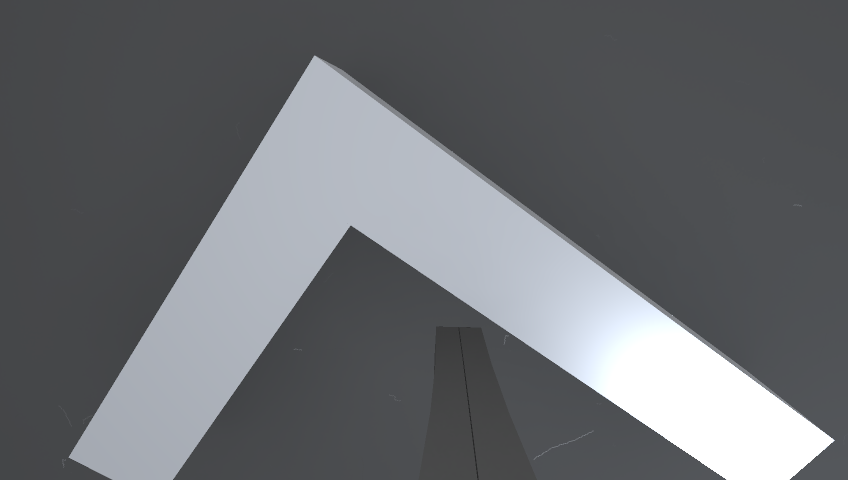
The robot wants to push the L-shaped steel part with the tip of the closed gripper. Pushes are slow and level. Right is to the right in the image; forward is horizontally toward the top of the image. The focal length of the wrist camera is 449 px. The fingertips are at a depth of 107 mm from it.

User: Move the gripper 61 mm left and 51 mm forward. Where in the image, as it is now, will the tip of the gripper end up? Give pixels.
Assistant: [165, 113]

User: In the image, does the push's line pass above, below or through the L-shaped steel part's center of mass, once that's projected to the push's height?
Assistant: Through it

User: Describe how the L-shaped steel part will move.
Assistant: It slides along with almost no turn.

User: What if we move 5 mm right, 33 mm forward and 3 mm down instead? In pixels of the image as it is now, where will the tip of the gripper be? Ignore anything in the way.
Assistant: [482, 199]

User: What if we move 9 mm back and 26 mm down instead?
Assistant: [449, 322]

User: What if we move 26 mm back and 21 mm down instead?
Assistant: [449, 382]
